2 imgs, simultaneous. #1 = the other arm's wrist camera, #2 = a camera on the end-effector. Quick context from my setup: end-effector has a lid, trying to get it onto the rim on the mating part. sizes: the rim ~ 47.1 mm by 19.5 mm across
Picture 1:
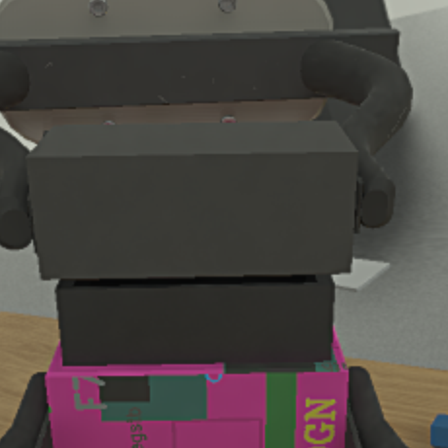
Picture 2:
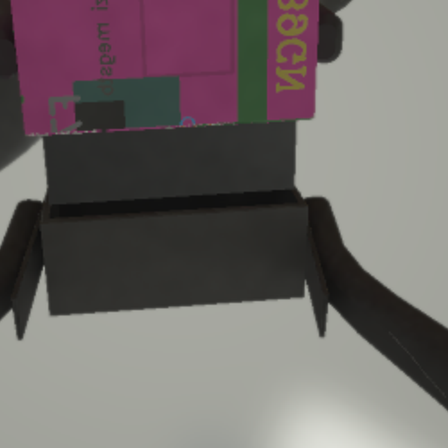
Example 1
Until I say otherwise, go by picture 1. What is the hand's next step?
It's lined up and straight, so guide it straight on.
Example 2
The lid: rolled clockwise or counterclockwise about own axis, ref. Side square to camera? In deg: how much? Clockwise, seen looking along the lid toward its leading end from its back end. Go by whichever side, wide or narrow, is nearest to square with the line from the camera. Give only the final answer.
Clockwise, 2 deg
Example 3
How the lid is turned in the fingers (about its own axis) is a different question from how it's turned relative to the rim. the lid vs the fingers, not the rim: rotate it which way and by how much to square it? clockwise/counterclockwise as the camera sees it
counterclockwise, 6°
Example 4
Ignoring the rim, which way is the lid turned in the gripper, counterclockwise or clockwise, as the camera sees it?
It's turned clockwise in the gripper.
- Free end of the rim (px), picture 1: (196, 266)
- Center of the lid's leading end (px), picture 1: (197, 252)
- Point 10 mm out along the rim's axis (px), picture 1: (195, 212)
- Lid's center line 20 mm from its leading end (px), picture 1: (194, 140)
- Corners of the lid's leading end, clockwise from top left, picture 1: (65, 232), (331, 227), (351, 274), (40, 280)
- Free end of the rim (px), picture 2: (169, 176)
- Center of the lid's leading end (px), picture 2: (171, 188)
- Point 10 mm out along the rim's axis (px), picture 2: (170, 221)
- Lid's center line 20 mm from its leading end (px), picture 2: (173, 273)
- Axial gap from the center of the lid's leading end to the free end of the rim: 2.6 mm
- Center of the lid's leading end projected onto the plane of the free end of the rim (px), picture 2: (170, 177)
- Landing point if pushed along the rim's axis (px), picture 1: (198, 265)
